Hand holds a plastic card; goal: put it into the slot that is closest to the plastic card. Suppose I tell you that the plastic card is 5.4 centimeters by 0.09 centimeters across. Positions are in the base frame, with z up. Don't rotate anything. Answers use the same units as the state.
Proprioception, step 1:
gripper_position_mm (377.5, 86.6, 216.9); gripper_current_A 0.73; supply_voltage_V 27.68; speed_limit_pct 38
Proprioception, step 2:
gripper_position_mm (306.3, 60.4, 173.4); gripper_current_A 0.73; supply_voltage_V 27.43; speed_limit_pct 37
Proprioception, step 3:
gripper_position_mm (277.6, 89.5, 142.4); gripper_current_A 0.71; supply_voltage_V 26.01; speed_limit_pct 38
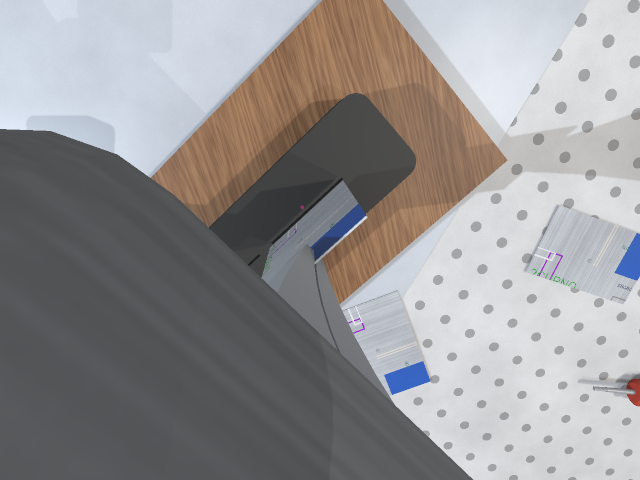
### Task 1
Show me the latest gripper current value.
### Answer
0.71 A

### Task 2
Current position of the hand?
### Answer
(277.6, 89.5, 142.4)
